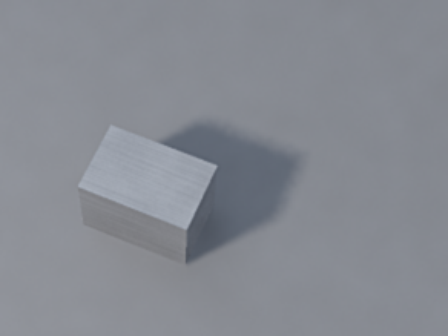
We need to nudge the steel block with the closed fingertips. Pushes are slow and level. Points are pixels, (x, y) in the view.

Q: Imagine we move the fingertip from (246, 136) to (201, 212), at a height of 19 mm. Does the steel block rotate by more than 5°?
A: Yes.
